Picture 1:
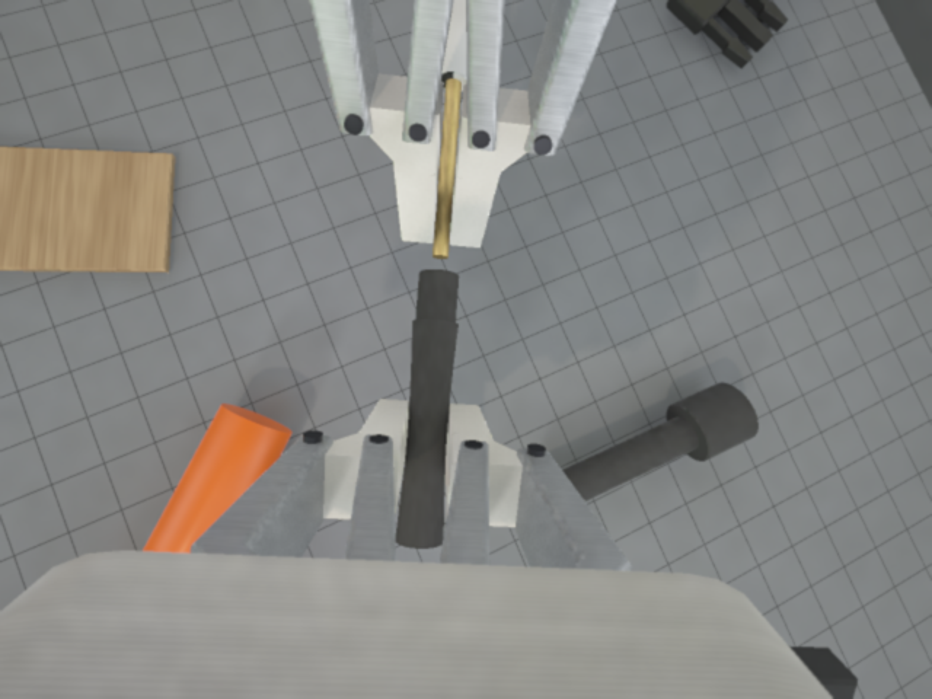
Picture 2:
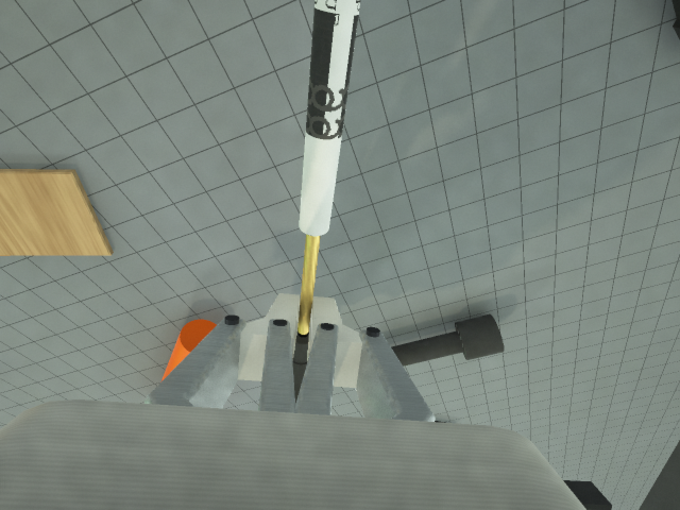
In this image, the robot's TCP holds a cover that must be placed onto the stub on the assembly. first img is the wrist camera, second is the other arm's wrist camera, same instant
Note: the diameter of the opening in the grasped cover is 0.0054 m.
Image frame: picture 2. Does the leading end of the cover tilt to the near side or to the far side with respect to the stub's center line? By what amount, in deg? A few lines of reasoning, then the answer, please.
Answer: Leading end at (303, 332)
50 mm back along its center line: (297, 386)
If it were straight, that would be at (297, 387)
The difference has a component of 0.6 px to the far side
At about 1.73 px/mm, that's 0.6 / 1.73 = 0.3 mm
Its tail end leans asin(0.3 / 50) = 0° that way
Answer: 0 degrees
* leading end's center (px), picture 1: (439, 273)
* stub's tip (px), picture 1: (440, 257)
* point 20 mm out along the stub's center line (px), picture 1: (435, 321)
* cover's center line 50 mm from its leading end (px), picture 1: (427, 436)
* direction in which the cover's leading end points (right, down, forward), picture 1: [0.07, -0.99, 0.10]
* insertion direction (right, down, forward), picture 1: [0.07, -0.99, 0.11]
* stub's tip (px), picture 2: (303, 329)
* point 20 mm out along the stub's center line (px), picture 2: (300, 355)
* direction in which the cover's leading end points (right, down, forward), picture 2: [0.13, -0.75, -0.65]
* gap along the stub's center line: 4.8 mm
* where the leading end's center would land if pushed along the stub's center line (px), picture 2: (303, 326)
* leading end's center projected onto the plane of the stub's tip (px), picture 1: (440, 259)
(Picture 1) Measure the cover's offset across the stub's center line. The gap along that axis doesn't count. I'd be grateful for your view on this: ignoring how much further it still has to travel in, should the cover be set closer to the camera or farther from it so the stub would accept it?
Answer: closer
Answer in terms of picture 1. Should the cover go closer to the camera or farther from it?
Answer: Closer
